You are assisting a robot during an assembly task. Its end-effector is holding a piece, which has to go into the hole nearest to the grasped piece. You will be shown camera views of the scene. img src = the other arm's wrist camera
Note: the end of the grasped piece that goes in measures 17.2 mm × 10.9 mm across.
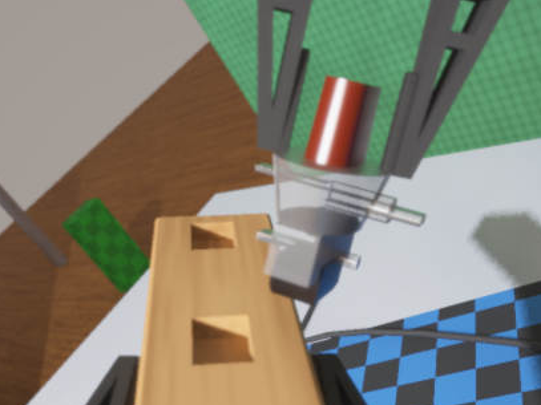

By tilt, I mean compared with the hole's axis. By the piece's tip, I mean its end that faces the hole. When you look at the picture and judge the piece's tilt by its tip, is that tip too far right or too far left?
The tip is too far left.
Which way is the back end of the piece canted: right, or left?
It's canted right.
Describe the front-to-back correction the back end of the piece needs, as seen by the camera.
Leaning toward the camera
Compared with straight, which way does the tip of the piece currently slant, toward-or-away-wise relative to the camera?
Toward the camera
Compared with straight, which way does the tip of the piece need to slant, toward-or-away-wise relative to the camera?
Away from the camera
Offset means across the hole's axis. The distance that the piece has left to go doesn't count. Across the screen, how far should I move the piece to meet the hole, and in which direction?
18.4 mm to the left
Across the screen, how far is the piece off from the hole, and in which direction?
18.4 mm to the right
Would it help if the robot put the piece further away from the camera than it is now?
No
